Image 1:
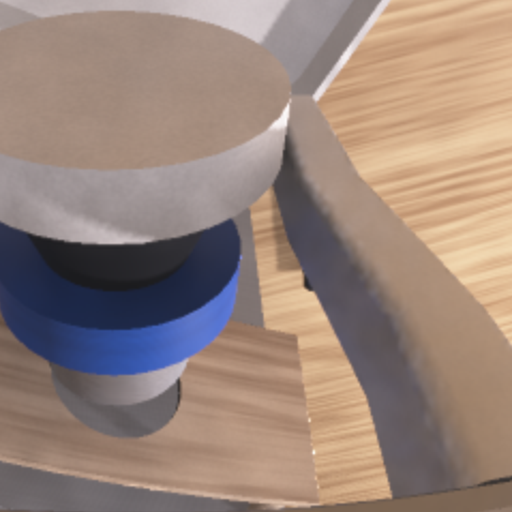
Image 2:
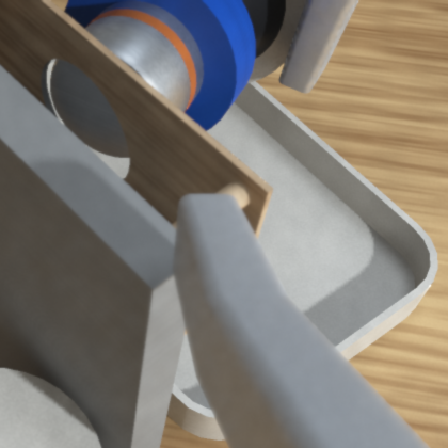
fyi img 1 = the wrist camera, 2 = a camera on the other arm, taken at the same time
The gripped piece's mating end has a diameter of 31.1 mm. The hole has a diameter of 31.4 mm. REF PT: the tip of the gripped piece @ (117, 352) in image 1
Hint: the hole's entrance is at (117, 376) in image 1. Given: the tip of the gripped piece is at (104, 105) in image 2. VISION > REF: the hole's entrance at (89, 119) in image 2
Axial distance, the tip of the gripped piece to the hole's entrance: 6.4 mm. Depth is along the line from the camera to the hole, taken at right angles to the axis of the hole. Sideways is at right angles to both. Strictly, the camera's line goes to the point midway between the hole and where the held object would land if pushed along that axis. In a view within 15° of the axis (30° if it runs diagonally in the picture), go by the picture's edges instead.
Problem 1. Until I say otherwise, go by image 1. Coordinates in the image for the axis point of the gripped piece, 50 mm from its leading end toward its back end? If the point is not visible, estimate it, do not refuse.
(114, 163)
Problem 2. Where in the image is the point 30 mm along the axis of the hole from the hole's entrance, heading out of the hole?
(168, 302)
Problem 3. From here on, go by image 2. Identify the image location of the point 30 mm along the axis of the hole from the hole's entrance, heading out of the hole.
(186, 58)
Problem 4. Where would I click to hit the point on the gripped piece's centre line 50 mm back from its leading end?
(194, 2)
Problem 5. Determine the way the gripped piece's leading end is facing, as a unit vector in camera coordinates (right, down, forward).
[-0.50, 0.65, -0.57]
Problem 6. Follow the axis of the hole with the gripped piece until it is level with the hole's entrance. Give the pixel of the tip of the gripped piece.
(83, 119)
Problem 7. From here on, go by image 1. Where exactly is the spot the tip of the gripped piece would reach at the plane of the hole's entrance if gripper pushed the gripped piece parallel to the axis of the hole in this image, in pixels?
(108, 366)
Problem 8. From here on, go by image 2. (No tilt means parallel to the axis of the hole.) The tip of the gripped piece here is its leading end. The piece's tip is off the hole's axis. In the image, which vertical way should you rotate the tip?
Up
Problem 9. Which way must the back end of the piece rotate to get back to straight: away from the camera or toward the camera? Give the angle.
Toward the camera, 18.5°
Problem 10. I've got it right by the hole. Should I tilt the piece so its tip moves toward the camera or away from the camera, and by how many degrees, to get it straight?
Tip away from the camera, 18.5°
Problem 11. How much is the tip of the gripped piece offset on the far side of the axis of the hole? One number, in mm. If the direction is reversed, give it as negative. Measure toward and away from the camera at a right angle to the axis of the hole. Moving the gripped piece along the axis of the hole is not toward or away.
2.9
